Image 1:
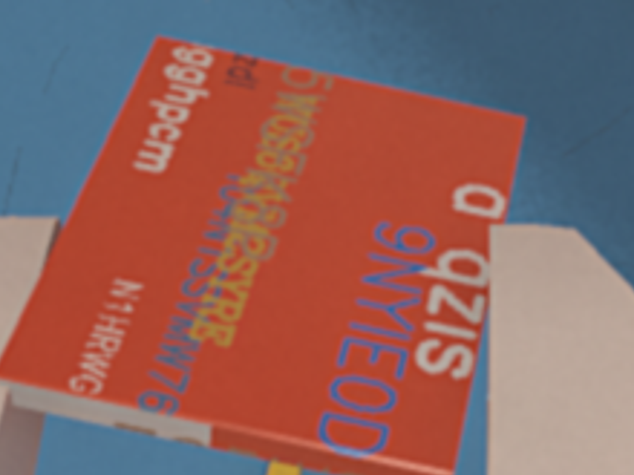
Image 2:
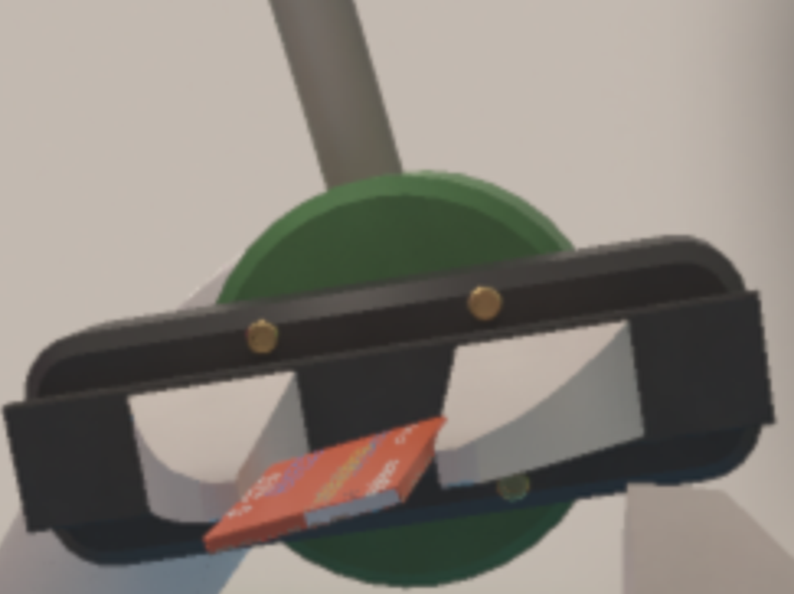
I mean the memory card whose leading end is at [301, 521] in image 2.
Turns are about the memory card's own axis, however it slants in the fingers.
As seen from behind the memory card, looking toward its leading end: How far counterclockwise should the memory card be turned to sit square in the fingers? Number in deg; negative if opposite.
+9.0
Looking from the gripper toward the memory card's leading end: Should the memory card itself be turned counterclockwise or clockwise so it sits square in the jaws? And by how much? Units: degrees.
9.0° counterclockwise
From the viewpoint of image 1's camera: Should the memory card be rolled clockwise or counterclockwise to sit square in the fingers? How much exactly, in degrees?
9.0° counterclockwise
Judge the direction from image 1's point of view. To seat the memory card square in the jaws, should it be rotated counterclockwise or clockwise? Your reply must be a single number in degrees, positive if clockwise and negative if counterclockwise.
-9.0
